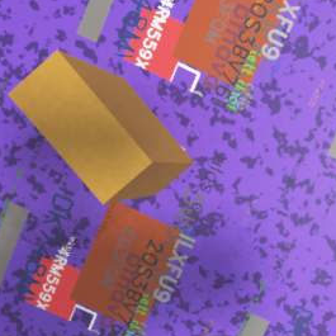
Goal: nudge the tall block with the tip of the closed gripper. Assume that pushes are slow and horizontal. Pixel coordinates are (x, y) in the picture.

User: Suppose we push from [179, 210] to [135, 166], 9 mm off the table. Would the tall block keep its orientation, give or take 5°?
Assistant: No.
